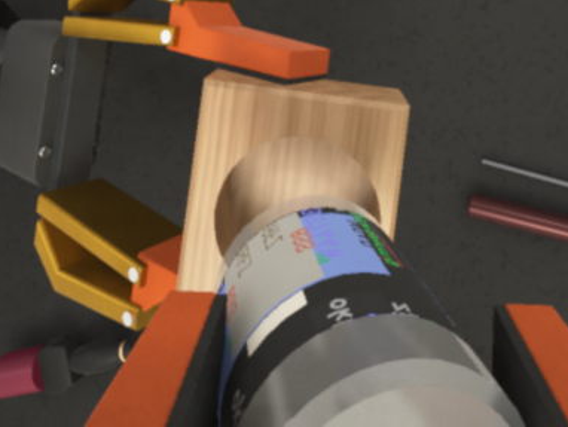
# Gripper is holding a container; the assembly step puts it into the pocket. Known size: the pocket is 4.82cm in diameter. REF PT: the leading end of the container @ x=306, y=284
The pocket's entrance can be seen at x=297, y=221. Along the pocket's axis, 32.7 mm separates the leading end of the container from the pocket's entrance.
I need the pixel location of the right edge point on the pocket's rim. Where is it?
x=380, y=231

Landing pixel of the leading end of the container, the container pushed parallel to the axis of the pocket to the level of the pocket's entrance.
x=312, y=222

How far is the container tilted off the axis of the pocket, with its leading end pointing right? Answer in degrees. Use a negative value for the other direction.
-14

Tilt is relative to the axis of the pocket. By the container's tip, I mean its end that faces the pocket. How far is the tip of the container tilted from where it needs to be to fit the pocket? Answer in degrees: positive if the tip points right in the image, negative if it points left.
-14°

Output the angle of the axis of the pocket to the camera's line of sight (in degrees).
23°

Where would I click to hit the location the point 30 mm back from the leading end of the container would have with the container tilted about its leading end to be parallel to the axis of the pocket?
x=298, y=380
